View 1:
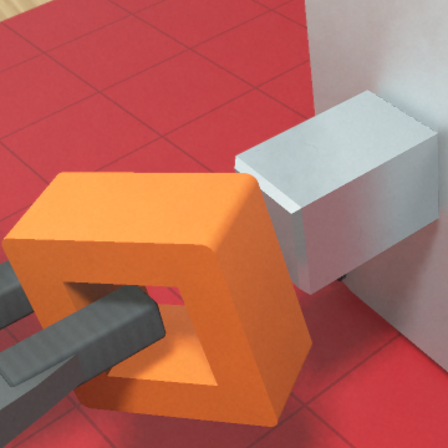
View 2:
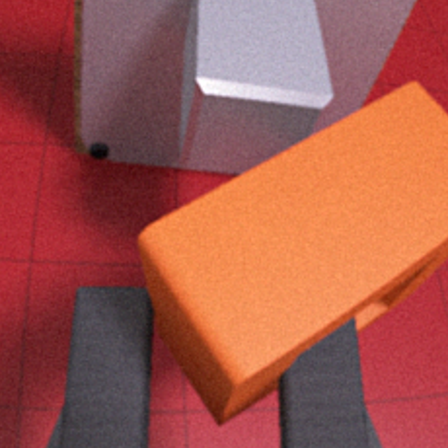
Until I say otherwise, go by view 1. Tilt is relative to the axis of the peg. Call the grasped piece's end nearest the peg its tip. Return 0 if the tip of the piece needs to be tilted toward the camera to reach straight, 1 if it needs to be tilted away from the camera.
0

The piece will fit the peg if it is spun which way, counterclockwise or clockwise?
clockwise

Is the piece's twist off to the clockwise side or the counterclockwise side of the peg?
counterclockwise

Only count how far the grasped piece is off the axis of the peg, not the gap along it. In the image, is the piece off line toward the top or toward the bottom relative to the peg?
Toward the top

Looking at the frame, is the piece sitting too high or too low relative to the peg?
Too high

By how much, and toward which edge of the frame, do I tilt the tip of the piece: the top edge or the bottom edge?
23° toward the bottom edge

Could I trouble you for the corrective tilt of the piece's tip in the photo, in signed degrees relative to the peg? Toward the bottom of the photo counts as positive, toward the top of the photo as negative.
+23°

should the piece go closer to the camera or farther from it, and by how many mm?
farther from the camera, 4.3 mm
